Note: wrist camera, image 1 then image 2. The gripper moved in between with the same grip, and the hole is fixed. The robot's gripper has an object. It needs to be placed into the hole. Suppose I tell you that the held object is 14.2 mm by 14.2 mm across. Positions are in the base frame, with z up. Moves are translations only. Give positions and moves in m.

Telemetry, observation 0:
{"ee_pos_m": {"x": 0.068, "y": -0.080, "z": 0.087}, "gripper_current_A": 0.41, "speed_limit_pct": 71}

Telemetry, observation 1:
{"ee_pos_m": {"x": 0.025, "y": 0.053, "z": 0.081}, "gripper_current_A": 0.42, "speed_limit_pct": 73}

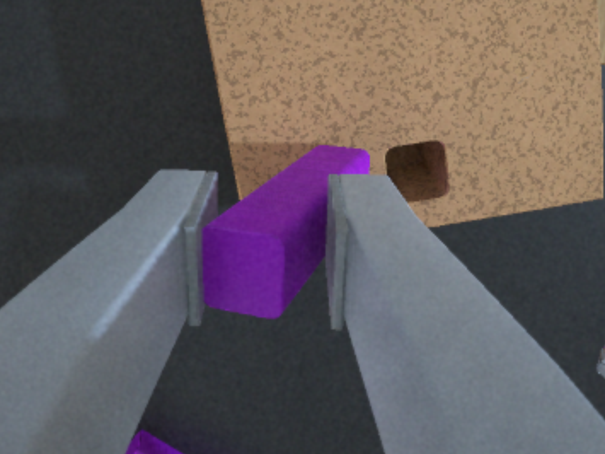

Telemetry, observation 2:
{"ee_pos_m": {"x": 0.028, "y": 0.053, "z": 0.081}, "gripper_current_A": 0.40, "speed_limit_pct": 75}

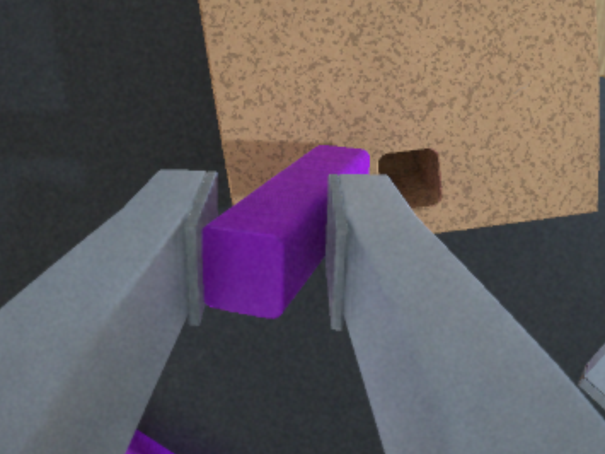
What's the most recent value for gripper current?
0.40 A

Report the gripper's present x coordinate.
0.028 m

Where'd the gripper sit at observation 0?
{"x": 0.068, "y": -0.080, "z": 0.087}
